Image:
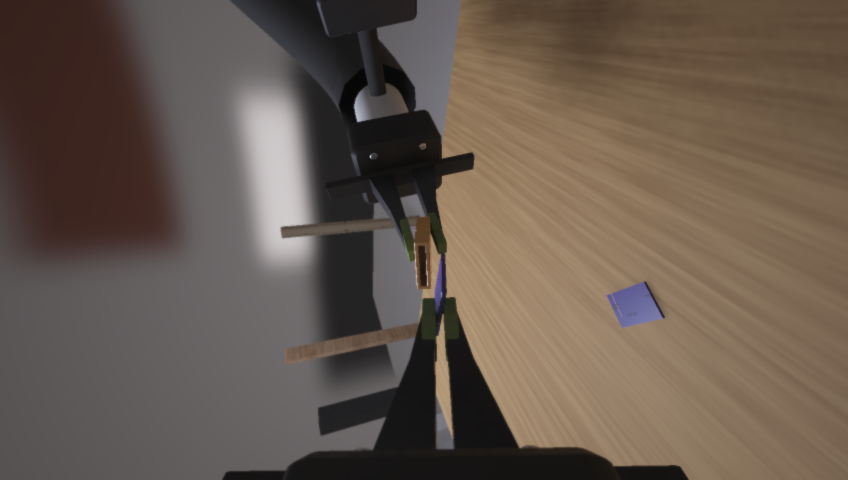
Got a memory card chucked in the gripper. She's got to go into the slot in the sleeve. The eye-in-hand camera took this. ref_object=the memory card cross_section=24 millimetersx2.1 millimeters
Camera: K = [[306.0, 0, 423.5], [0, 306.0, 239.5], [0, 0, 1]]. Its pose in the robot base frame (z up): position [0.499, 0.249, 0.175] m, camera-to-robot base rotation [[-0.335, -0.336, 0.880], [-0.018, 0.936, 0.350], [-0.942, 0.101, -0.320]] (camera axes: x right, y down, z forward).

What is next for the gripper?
Turn the memory card 9 degrees counterclockwise, as seen from its tail end. Move the memory card 8.9 mm left and 0.8 mm farther from the camera. Then push it straight in.
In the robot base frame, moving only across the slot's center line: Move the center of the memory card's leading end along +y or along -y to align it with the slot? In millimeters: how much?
+y, 1.0 mm
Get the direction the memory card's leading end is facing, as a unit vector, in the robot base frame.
[0.92, -0.12, -0.37]
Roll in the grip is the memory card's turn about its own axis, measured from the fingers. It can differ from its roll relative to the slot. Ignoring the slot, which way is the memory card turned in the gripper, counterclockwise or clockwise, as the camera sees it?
It's turned clockwise in the gripper.
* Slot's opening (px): x=422, y=266
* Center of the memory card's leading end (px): x=439, y=273
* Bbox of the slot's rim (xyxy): [418, 245, 427, 286]
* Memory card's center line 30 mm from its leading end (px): x=439, y=312
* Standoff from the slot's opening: 7.3 mm
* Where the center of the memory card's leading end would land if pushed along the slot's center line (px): x=439, y=265
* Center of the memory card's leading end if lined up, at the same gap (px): x=422, y=274
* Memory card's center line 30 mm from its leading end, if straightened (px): x=441, y=311
